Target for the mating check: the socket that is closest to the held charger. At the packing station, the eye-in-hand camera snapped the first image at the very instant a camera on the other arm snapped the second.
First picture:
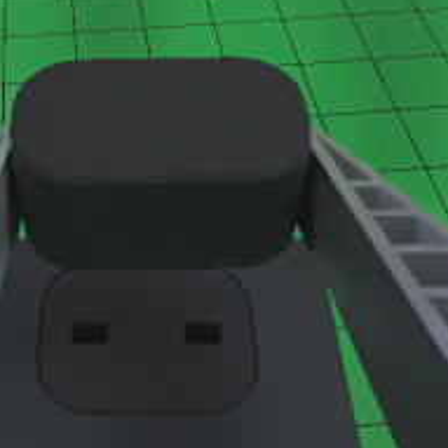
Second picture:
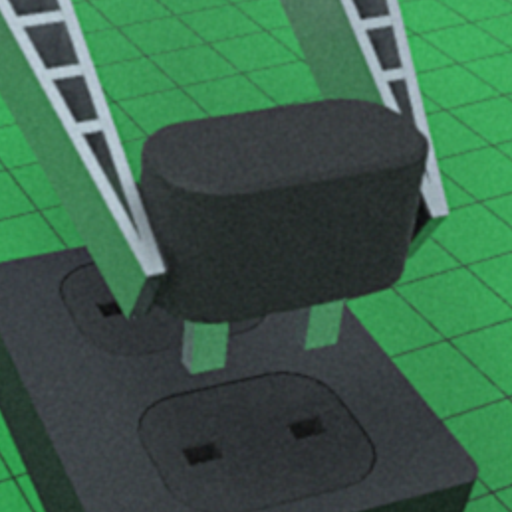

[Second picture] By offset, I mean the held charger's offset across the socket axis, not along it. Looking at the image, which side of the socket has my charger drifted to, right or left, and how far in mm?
Left, 1.8 mm

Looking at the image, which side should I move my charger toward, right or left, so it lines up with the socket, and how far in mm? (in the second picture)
Right, 1.8 mm

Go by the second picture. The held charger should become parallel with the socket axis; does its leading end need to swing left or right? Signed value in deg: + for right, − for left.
-2

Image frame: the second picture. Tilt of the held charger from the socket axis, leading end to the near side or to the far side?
near side

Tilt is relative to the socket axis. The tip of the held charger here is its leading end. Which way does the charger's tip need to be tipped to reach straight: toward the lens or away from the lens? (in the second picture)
Away from the lens, by 5°.

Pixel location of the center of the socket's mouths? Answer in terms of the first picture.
(146, 331)

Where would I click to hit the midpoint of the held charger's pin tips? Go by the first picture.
(158, 263)

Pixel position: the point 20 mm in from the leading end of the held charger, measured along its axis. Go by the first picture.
(158, 195)

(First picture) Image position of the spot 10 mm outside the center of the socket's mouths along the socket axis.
(146, 300)

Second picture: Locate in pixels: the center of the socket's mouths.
(255, 439)

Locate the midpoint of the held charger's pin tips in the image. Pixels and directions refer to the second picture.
(259, 354)

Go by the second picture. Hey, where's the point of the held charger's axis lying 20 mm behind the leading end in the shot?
(271, 256)

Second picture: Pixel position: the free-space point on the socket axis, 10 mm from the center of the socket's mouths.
(262, 401)

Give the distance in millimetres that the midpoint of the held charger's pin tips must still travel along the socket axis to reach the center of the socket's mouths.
21.6 mm

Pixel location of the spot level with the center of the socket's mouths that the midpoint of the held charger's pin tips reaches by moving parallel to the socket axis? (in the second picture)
(245, 441)

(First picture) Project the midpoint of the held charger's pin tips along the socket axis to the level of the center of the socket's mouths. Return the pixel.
(156, 333)

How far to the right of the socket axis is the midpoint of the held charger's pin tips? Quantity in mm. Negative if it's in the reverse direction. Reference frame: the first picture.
+2.0

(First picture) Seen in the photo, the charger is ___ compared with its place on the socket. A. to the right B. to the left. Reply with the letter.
A
